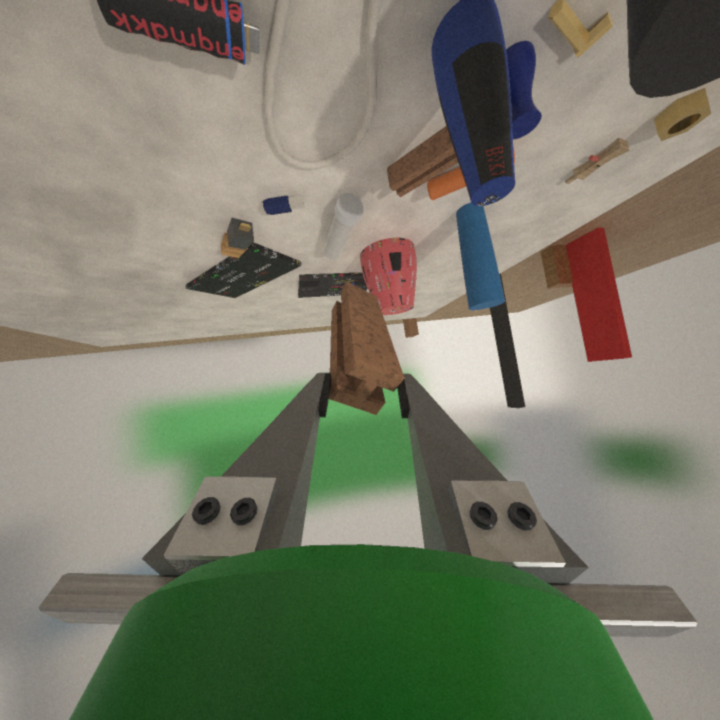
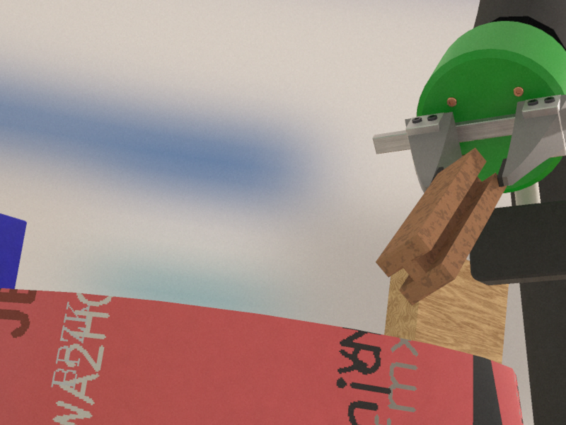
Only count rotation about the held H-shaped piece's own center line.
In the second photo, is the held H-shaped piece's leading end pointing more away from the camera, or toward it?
Toward
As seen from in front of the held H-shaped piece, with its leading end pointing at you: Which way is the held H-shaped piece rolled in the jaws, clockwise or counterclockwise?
Counterclockwise
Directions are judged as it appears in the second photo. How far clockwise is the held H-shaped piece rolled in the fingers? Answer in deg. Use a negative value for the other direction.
-28
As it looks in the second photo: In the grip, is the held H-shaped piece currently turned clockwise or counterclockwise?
Counterclockwise
